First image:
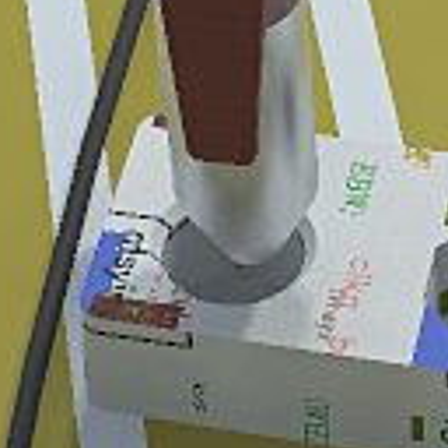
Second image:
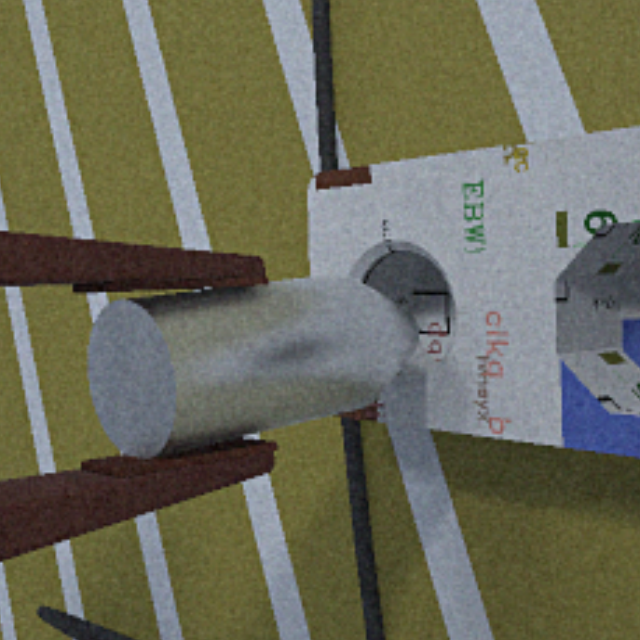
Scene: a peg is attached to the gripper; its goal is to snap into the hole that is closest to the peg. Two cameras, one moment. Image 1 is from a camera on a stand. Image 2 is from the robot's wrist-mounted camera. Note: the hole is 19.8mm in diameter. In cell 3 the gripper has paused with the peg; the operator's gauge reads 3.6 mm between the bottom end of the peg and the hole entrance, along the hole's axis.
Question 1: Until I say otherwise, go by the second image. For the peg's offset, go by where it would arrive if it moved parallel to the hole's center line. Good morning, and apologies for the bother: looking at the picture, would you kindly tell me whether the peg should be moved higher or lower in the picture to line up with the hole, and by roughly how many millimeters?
Higher, by 3 mm
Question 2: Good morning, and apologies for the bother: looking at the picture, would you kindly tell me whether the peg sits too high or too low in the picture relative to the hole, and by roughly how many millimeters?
Too low, by 3 mm
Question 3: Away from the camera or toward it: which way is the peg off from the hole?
toward
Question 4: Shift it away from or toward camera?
Away
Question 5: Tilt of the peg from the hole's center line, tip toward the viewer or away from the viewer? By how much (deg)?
1.7° toward
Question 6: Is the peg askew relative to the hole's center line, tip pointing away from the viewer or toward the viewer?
toward
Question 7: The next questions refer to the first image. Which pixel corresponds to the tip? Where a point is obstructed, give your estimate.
(251,241)
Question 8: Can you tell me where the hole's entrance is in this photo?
(233,244)
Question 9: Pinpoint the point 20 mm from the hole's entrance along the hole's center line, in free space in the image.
(228,134)
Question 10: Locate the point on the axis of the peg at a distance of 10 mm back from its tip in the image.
(247,189)
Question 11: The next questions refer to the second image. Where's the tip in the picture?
(396,332)
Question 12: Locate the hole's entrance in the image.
(395,314)
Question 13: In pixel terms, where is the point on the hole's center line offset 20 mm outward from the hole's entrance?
(301,320)
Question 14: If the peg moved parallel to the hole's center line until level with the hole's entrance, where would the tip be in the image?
(412,330)
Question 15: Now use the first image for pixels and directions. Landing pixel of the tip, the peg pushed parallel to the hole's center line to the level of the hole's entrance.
(252,260)
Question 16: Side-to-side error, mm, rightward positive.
3 mm
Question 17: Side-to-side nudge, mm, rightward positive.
-3 mm
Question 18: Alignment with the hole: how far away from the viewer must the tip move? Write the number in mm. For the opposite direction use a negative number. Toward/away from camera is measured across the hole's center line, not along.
3
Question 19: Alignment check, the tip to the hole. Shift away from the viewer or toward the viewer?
away
